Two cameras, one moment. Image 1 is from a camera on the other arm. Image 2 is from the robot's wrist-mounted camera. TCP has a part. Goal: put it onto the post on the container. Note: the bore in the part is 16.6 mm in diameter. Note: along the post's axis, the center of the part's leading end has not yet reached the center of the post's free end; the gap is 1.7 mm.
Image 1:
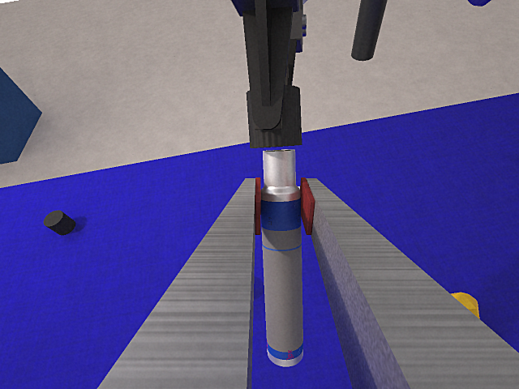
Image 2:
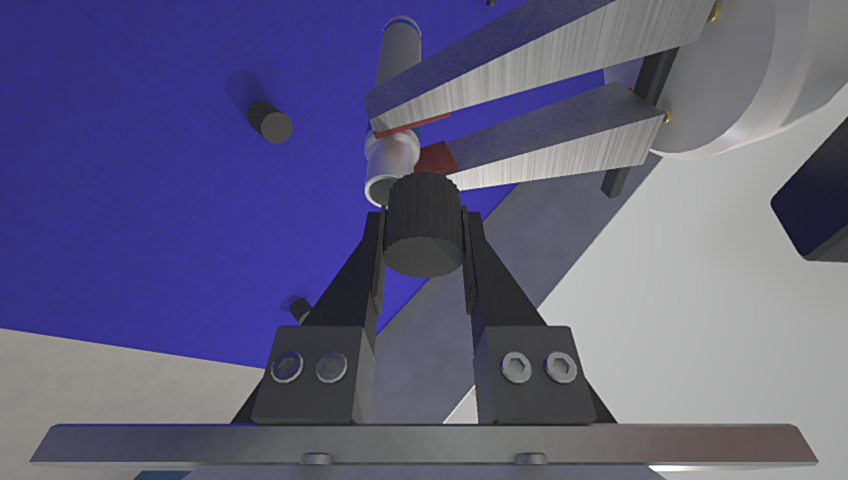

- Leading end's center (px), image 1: [275, 146]
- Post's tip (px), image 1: [278, 150]
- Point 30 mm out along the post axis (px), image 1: [276, 81]
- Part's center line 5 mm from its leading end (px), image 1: [275, 134]
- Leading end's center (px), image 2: [424, 197]
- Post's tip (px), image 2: [388, 193]
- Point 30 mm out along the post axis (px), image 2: [381, 278]
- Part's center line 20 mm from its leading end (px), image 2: [423, 252]
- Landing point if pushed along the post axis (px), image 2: [424, 193]
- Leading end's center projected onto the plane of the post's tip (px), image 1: [276, 150]
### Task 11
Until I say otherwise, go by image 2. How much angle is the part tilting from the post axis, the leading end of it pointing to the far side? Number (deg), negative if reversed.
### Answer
-1
